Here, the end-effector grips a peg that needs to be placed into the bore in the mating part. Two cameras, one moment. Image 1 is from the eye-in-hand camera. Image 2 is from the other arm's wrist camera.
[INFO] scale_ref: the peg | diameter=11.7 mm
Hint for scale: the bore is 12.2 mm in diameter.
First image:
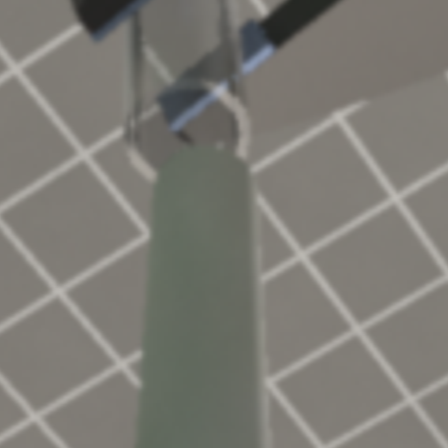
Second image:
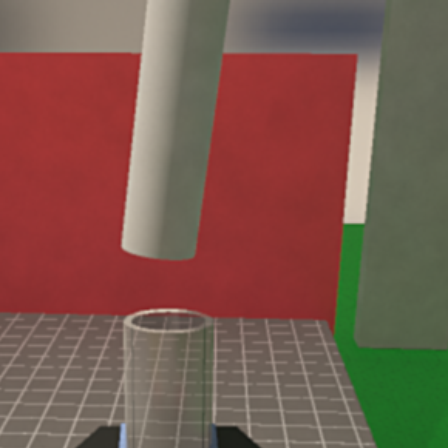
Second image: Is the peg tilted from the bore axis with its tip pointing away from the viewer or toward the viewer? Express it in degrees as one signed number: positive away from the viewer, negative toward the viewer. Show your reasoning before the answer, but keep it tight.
If it were straight, the peg would be seen about 80° from end-on
It's seen about 78° from end-on
Its tail end leans 80 - 78 = 2° toward the viewer, so its tip points away from the viewer
=> 2

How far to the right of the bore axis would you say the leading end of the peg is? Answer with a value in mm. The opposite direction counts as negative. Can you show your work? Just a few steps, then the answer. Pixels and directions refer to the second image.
Tip at (158, 250), bore at (168, 320)
Gap along the axis ≈ 11.7 mm
Pushed straight in, it lands at (158, 321)
Its miss has a component of 9.8 px to the left
Scale that way ≈ 6.12 px/mm
Offset = 9.8 / 6.12 = 1.6 mm
=> -1.6

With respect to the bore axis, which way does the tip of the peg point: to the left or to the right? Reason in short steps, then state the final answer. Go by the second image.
Tip at (158, 250)
30 mm back along its center line: (182, 49)
If it were straight, that would be at (157, 47)
The difference has a component of 25.4 px to the right
At about 6.85 px/mm, that's 25.4 / 6.85 = 3.7 mm
Its tail end leans asin(3.7 / 30) = 7° that way, so its tip points to the left
=> Left

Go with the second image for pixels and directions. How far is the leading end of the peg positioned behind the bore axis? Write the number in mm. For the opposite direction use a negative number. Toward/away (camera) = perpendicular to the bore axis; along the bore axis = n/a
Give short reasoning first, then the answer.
The second image: tip at (158, 250), bore at (168, 320)
The first image: tip at (205, 193), bore at (187, 135)
Let g be the gap along the axis, d the offset away from the second image's camera, and s the offset to the right in the second image
s ≈ -1.6 mm
In the second image it looks 11.1 mm out along the axis: 0.97 g + 0.26 d = 11.1
In the first image it looks 1.5 mm across the axis (right is positive): -0.82 d - 0.57 s = 1.5
Solving: g = 11.6 mm, d = -0.7 mm
=> -0.7
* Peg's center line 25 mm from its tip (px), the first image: (204, 295)
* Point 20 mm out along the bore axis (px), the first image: (193, 227)
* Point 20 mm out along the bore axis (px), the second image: (168, 197)
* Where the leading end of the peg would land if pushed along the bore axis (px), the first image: (201, 141)
